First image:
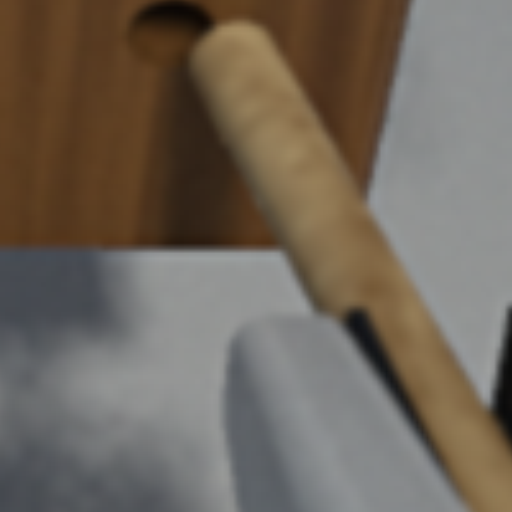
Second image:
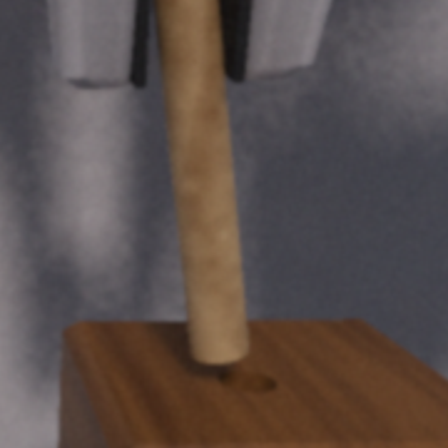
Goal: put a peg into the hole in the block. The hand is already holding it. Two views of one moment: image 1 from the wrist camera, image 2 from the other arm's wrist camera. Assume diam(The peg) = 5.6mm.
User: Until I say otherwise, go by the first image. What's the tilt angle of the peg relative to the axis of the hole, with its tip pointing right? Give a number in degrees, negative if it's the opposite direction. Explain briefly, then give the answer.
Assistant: Tip at (229, 54)
30 mm back along its center line: (420, 401)
If it were straight, that would be at (318, 408)
The difference has a component of 102.2 px right
At about 19.74 px/mm, that's 102.2 / 19.74 = 5.2 mm
Its rear end leans asin(5.2 / 30) = 10° that way, so its tip points left
Answer: -10
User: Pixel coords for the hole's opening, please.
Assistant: (170, 33)
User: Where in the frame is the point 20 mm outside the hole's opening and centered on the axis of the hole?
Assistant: (215, 242)
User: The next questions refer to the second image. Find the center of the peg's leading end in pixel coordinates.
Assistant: (220, 355)
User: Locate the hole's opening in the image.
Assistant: (247, 381)
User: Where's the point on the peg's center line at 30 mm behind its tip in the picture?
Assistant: (189, 47)
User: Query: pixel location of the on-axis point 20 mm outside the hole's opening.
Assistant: (268, 185)
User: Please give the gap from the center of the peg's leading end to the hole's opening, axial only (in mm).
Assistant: 3.1 mm
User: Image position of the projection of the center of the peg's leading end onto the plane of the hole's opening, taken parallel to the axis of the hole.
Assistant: (217, 384)
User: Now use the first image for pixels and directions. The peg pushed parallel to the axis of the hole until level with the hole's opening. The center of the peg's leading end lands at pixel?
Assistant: (221, 25)
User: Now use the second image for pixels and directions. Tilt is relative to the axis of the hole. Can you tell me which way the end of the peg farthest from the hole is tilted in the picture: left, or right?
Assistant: Left
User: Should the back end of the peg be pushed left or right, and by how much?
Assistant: Right, 10°
